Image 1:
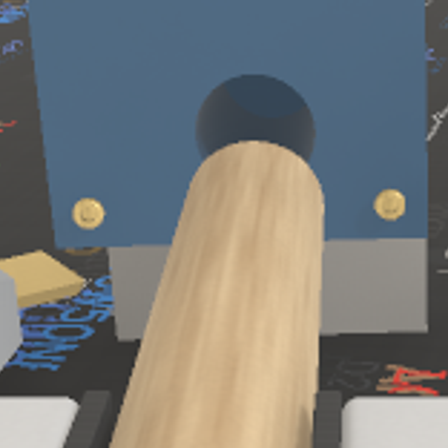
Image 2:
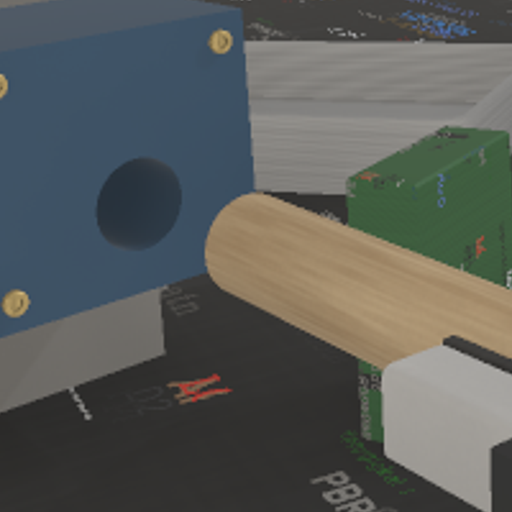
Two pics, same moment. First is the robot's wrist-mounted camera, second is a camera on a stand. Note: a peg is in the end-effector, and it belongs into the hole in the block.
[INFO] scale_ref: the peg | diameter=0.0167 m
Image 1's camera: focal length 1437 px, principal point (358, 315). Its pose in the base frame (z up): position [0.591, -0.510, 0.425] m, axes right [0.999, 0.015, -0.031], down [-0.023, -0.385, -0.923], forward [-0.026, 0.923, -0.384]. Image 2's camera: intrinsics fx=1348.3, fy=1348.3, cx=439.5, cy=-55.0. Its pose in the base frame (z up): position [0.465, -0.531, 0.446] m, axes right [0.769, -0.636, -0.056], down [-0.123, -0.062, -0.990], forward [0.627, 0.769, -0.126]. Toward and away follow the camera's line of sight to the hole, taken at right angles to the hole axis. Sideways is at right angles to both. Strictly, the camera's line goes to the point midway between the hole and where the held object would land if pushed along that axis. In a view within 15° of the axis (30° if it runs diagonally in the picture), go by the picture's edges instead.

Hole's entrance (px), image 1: (255, 133)
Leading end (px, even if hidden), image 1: (256, 201)
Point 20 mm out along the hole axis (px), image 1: (245, 174)
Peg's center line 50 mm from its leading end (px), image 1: (226, 382)
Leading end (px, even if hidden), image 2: (242, 240)
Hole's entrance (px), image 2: (139, 204)
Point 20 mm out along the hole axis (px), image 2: (195, 228)
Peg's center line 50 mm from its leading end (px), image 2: (439, 328)
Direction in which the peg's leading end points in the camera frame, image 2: [-0.66, -0.08, 0.75]
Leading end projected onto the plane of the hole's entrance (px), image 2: (150, 201)
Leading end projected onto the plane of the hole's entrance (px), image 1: (270, 133)
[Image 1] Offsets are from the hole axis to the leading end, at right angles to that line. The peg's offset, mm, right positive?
2.2 mm
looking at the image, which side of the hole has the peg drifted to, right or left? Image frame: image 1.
right
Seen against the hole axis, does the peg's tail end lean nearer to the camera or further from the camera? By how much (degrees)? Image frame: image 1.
Further, 1°
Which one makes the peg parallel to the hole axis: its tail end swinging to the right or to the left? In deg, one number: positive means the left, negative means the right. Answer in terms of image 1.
1
